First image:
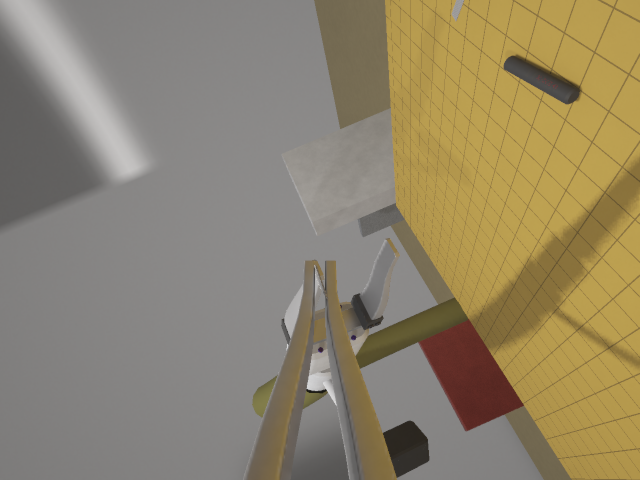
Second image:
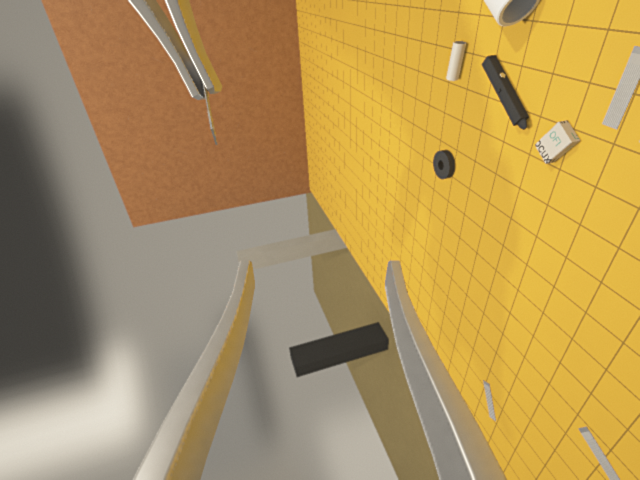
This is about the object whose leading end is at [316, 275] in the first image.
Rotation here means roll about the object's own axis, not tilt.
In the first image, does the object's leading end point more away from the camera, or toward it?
away

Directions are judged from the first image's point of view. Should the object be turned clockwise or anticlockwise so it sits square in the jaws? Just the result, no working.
clockwise

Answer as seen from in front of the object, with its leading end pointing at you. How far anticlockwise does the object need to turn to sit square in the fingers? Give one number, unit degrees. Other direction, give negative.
19.5
